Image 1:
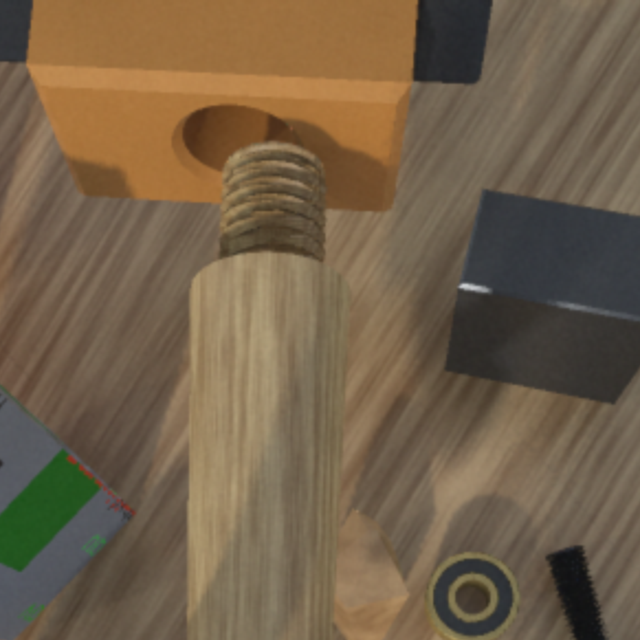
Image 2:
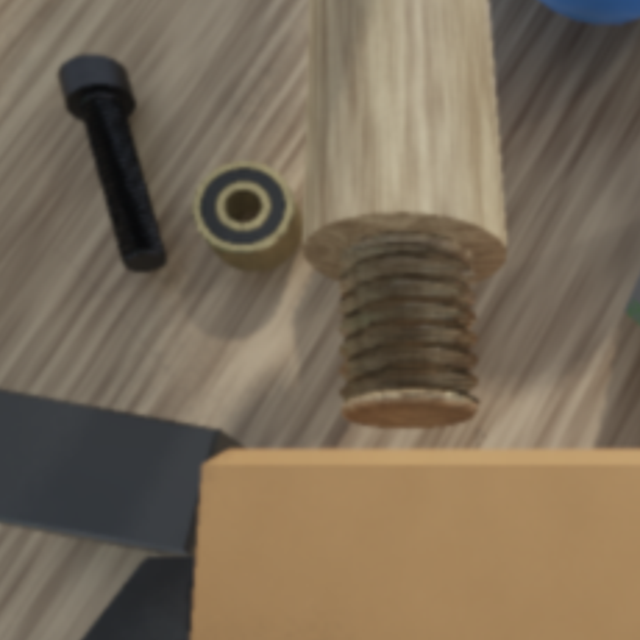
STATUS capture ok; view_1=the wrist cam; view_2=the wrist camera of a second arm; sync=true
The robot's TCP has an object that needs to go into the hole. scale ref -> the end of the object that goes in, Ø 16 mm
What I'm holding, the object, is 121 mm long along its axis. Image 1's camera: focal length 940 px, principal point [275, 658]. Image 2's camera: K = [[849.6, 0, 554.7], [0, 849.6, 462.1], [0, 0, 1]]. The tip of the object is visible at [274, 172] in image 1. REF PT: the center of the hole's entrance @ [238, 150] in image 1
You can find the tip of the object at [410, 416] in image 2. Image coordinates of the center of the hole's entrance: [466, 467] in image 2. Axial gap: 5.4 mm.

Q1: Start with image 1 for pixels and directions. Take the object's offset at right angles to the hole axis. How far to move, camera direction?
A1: 3.9 mm away from the camera.
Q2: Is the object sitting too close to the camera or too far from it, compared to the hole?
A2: Too close
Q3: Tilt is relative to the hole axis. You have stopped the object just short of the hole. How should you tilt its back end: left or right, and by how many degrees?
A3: Left, 3°
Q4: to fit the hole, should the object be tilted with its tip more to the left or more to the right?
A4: right
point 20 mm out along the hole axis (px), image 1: [227, 273]
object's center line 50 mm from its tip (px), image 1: [264, 498]
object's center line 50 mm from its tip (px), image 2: [401, 19]
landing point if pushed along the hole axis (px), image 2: [409, 463]
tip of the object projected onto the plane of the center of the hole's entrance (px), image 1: [277, 138]
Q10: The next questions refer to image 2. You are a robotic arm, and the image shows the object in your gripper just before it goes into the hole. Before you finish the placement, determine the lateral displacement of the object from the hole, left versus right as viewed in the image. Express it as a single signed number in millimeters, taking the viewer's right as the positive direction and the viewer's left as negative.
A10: -6.5 mm
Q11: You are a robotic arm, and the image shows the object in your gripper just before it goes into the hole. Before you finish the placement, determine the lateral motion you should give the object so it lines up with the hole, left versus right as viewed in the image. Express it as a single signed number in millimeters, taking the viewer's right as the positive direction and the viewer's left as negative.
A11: +6.5 mm
